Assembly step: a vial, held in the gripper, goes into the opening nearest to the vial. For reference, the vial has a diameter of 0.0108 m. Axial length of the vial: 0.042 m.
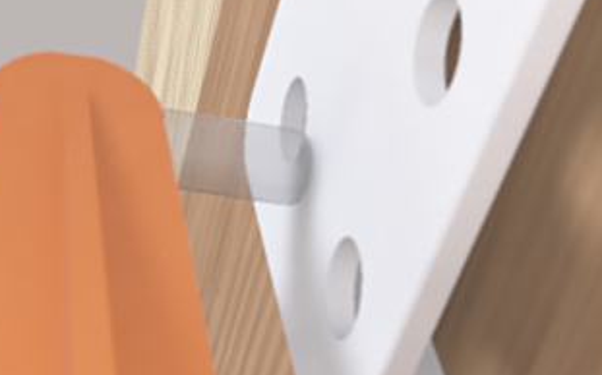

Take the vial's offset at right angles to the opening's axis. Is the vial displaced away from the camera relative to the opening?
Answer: No
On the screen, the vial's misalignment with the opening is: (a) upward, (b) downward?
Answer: (b) downward
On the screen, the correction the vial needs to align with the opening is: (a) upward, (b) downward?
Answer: (a) upward
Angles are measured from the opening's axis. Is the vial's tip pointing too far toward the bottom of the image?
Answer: Yes
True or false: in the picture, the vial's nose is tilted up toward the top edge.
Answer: False
